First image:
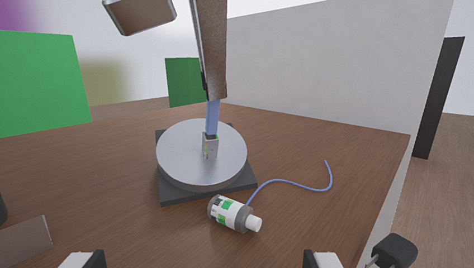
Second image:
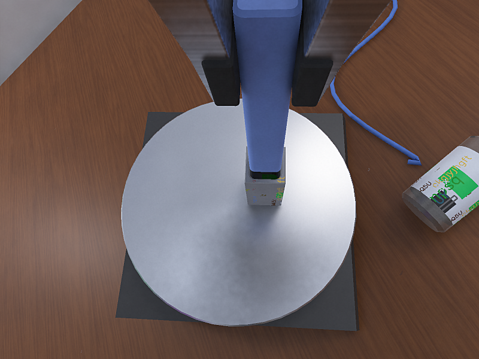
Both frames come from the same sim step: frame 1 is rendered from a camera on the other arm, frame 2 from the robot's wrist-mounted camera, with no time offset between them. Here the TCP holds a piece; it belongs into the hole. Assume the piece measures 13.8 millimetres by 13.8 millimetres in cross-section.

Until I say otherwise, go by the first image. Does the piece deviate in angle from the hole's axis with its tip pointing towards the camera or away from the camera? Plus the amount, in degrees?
0°
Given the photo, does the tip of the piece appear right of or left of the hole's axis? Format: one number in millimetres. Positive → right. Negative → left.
-0.1
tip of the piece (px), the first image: (211, 131)
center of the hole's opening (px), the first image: (210, 135)
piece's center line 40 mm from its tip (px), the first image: (212, 106)
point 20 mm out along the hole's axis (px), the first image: (211, 124)
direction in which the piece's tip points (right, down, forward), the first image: [-0.14, 0.72, 0.67]
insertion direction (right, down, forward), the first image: [-0.14, 0.72, 0.68]
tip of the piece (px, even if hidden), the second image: (265, 158)
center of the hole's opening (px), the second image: (265, 164)
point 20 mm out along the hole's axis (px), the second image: (265, 145)
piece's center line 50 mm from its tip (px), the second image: (266, 92)
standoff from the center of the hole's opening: 7.3 mm
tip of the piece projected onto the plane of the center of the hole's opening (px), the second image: (265, 164)
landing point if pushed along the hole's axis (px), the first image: (210, 135)
